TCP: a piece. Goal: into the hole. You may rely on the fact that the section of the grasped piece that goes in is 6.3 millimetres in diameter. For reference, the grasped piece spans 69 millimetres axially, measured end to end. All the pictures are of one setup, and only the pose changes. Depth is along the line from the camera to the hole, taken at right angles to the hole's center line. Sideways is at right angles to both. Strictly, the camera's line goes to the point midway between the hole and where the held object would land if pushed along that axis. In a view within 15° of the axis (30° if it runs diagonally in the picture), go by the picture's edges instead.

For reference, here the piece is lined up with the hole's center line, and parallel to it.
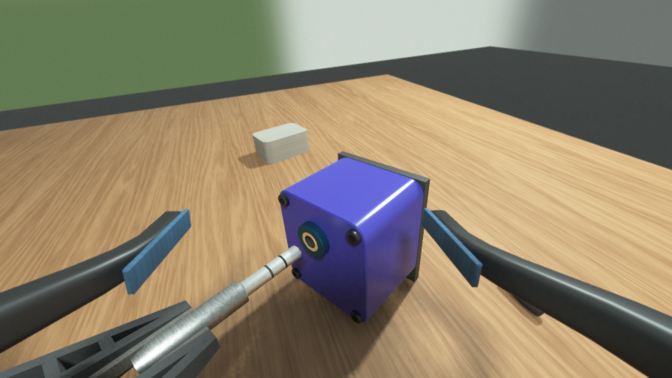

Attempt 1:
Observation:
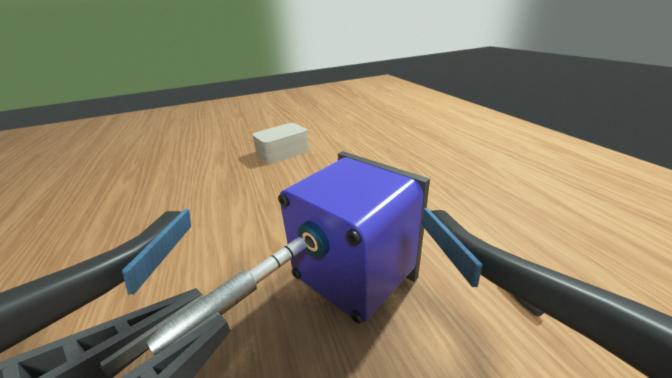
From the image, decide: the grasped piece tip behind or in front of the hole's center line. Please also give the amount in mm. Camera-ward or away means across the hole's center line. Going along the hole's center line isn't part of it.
Behind, 1.9 mm

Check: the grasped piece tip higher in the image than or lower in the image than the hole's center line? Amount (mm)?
Higher, 1.9 mm

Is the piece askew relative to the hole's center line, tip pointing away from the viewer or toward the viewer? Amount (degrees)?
0°

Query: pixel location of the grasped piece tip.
(303, 241)

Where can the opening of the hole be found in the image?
(309, 241)

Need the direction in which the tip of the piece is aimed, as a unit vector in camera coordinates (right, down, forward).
[0.68, -0.42, 0.60]

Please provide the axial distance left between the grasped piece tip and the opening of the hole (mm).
1.8 mm

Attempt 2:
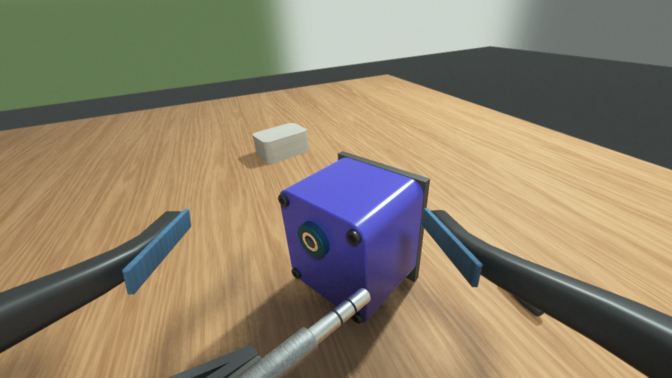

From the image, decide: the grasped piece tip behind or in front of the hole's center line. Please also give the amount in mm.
In front, 11.1 mm

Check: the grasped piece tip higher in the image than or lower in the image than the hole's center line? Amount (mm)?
Lower, 32.8 mm

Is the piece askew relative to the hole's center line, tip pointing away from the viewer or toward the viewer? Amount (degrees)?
Toward, 2°

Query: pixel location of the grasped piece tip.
(366, 293)

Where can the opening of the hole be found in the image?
(309, 241)

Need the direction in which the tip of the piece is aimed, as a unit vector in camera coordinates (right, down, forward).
[0.75, -0.37, 0.55]

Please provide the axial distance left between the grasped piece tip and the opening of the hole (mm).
0.4 mm

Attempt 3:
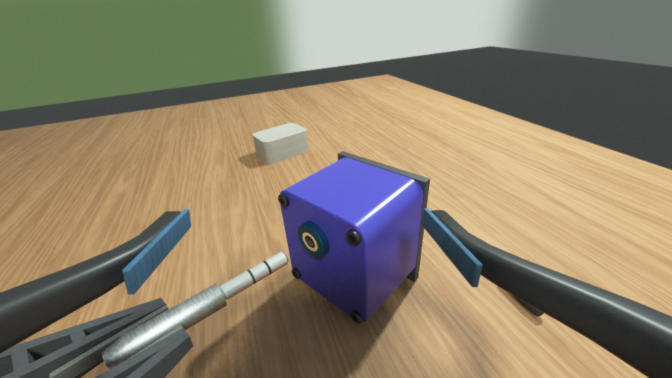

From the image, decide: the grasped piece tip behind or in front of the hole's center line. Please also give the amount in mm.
Behind, 1.0 mm

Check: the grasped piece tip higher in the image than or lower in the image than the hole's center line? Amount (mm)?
Higher, 1.0 mm

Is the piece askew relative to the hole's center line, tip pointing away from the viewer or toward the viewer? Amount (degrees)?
Toward, 5°

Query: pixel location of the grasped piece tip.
(285, 256)

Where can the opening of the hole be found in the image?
(309, 241)

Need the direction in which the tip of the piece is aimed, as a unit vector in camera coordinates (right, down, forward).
[0.77, -0.38, 0.52]

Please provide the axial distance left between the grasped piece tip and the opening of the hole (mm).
13.7 mm

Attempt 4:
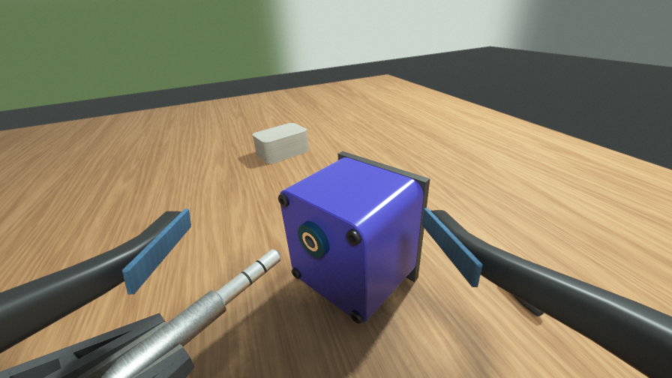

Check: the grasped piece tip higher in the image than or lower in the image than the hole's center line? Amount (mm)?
Higher, 4.0 mm

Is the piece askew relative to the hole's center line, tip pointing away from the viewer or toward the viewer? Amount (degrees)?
Away, 4°

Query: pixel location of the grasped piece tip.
(277, 254)

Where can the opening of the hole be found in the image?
(309, 241)

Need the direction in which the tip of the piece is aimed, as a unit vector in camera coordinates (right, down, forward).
[0.62, -0.44, 0.65]

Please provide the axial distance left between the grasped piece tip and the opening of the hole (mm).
16.9 mm

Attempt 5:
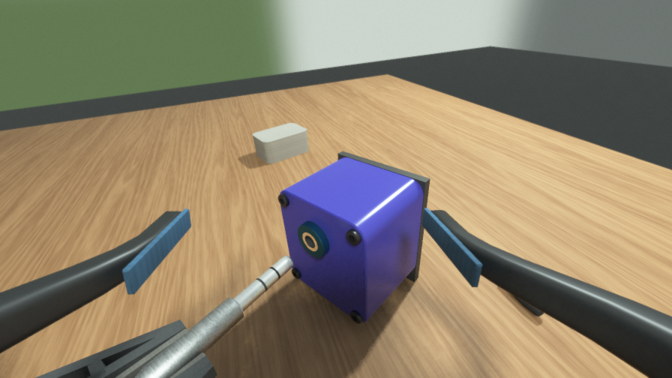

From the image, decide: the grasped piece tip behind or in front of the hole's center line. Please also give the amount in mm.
Behind, 1.9 mm

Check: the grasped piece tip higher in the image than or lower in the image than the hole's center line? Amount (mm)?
Lower, 1.3 mm

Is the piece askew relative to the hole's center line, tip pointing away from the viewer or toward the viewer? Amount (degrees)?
Away, 4°

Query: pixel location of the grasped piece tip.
(289, 260)

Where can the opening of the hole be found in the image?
(309, 241)

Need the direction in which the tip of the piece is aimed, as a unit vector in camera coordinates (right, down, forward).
[0.61, -0.45, 0.65]

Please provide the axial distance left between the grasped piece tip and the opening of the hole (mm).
12.7 mm

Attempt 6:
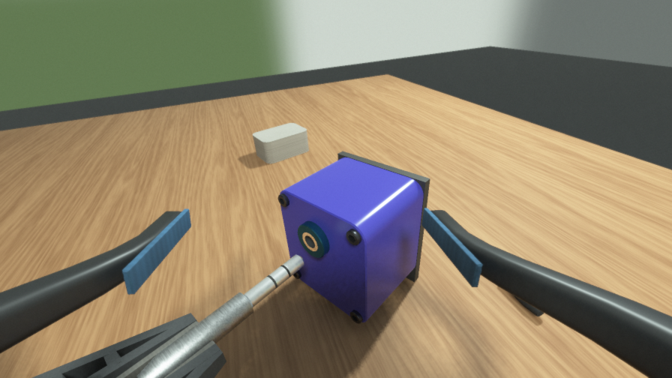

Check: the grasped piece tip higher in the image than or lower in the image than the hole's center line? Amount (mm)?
Lower, 3.9 mm

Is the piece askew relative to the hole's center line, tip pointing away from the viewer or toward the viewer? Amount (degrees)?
Away, 1°

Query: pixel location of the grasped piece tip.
(300, 259)

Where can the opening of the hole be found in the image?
(309, 241)

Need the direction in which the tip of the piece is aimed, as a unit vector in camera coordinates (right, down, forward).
[0.66, -0.43, 0.62]

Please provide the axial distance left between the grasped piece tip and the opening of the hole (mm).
8.1 mm

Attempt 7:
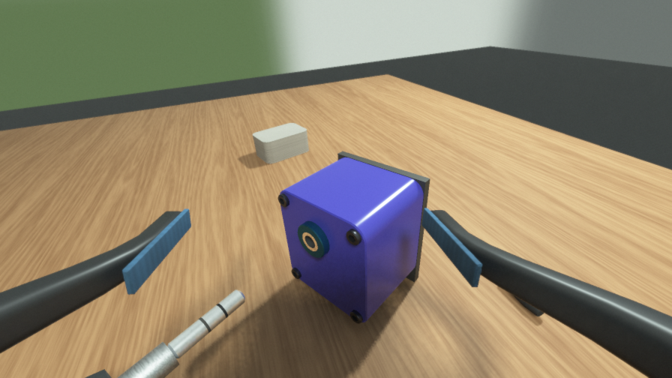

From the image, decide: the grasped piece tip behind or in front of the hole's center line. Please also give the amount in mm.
Behind, 4.1 mm

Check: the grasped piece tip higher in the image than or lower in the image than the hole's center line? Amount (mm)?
Lower, 1.1 mm

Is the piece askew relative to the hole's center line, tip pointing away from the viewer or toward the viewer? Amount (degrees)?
Away, 3°

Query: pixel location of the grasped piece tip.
(241, 294)

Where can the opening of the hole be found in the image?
(309, 241)

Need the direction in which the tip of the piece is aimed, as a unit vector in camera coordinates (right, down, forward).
[0.62, -0.44, 0.65]

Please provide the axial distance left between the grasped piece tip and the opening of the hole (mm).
37.1 mm
